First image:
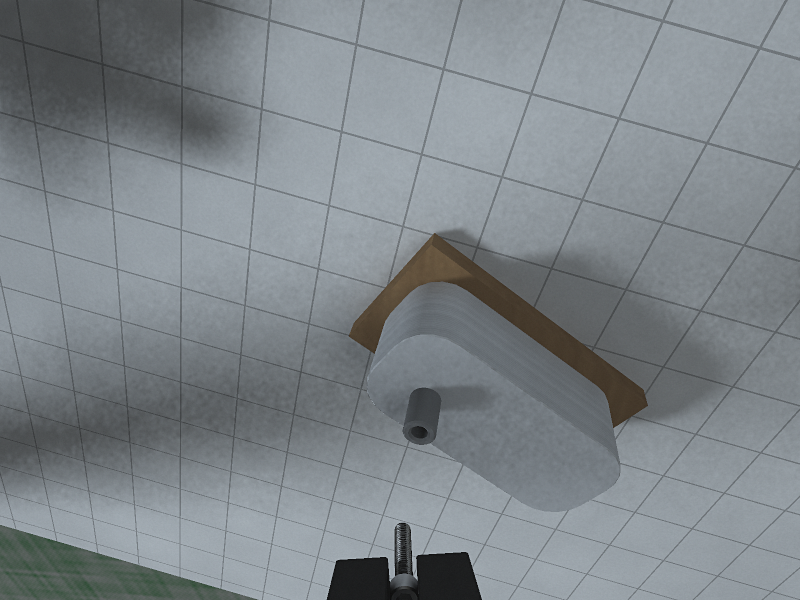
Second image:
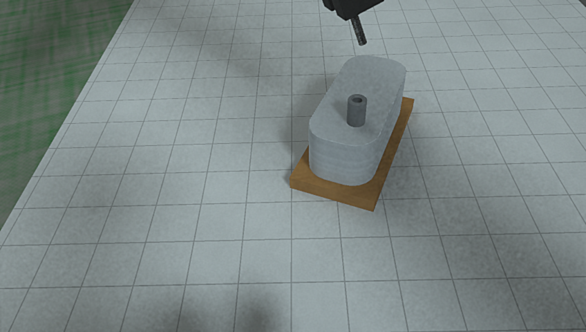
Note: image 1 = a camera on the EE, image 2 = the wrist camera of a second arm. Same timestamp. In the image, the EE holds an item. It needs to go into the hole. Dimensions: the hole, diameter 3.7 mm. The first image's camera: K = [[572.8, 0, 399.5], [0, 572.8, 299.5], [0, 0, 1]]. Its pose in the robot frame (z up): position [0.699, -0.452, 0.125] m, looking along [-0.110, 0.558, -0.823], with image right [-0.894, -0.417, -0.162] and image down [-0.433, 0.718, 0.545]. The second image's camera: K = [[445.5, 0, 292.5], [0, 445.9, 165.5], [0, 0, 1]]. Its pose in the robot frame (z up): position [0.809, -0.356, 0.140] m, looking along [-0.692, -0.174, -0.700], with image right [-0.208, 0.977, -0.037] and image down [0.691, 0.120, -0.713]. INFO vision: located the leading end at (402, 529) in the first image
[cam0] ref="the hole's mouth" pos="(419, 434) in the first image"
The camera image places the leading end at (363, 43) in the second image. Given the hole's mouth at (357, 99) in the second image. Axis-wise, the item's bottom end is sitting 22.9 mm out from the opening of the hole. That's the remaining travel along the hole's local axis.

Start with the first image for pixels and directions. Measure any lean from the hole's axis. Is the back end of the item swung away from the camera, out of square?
No

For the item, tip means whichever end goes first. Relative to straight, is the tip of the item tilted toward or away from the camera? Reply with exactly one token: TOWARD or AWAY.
AWAY

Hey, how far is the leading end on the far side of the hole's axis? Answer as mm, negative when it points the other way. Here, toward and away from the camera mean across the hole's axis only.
+0.5
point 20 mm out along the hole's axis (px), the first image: (404, 513)
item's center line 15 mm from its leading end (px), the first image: (404, 590)
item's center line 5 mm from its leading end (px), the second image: (358, 30)
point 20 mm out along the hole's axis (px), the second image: (361, 51)
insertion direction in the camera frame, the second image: [0.04, 0.71, 0.70]
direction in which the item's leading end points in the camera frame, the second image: [0.38, 0.72, 0.58]
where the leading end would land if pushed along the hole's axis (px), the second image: (358, 98)
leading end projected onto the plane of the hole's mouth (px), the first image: (419, 435)
